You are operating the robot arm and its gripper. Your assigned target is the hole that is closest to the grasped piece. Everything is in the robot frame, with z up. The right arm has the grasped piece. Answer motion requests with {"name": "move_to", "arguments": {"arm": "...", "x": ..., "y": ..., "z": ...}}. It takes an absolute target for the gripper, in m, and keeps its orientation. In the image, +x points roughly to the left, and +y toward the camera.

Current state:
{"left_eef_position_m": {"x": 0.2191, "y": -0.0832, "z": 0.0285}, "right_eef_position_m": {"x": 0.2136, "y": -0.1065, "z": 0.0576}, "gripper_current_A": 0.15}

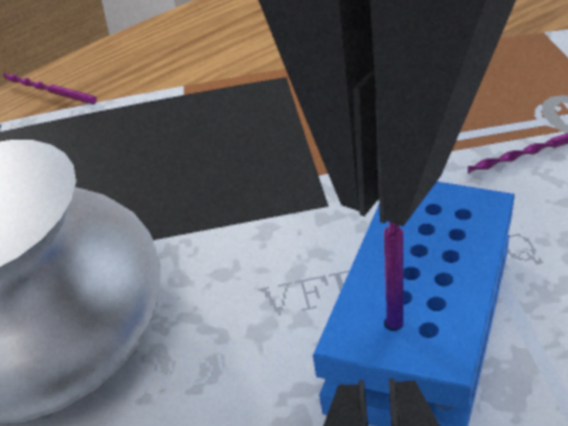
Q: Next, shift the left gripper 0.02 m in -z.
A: {"name": "move_to", "arguments": {"arm": "left", "x": 0.2191, "y": -0.0832, "z": 0.0085}}
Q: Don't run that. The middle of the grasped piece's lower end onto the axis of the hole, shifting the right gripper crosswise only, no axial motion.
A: {"name": "move_to", "arguments": {"arm": "right", "x": 0.2139, "y": -0.1067, "z": 0.0576}}
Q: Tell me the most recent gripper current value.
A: 0.15 A
